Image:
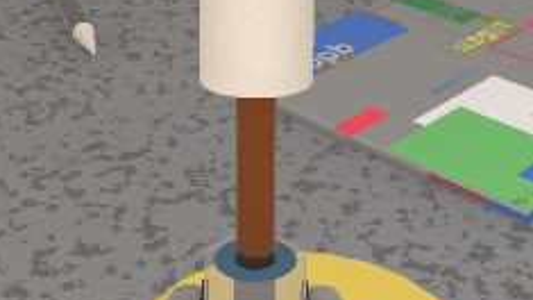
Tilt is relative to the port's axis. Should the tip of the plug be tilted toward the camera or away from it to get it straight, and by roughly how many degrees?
Away from the camera, 4°
